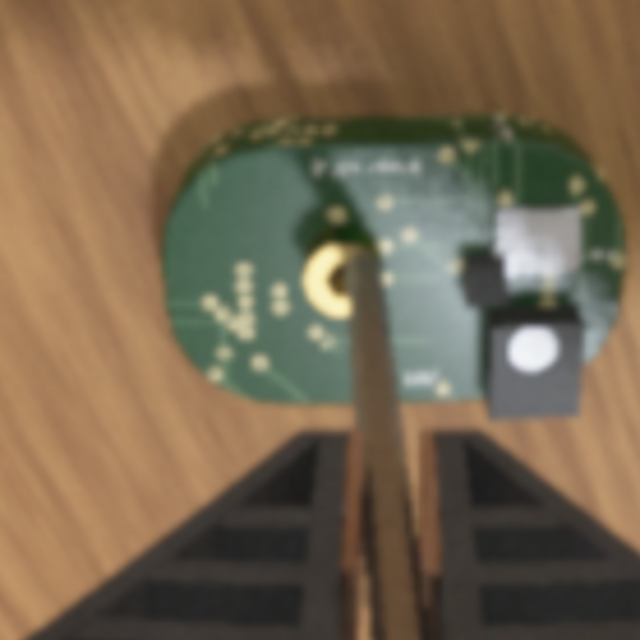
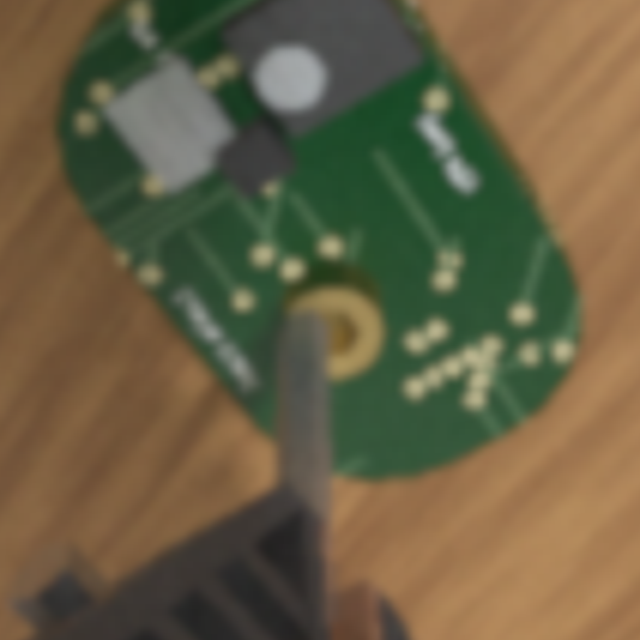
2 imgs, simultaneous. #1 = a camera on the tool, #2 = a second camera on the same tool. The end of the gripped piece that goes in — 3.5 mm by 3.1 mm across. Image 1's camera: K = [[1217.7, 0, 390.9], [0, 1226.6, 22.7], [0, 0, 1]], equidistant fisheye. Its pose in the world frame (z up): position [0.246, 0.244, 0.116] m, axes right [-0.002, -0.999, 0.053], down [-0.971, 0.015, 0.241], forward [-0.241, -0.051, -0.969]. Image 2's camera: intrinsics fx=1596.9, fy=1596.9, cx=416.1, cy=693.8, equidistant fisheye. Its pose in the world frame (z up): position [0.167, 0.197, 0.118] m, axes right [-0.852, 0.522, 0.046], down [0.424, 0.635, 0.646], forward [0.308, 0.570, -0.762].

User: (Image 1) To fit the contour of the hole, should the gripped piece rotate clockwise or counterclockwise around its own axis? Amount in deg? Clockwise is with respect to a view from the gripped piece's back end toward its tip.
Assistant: Hard to tell from this view: probably between 8° clockwise and 23° counterclockwise. I'd look again from closer, or from another side.
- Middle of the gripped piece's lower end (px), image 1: (363, 267)
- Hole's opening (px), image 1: (345, 280)
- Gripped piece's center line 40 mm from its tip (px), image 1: (391, 548)
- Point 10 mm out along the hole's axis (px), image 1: (347, 332)
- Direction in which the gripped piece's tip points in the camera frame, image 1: [-0.06, -0.26, 0.96]
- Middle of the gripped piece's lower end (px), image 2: (303, 327)
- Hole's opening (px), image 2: (332, 333)
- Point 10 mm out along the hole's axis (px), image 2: (332, 401)
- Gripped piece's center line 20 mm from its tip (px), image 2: (302, 468)
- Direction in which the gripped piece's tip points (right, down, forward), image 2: [-0.06, -0.63, 0.77]
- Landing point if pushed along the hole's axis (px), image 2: (303, 326)
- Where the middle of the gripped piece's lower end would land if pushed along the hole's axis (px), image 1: (363, 266)

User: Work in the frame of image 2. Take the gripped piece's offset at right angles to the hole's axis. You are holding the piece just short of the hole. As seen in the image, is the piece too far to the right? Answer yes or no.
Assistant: No

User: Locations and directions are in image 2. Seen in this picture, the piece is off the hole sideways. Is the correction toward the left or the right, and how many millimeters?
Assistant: Toward the right, 2.1 mm
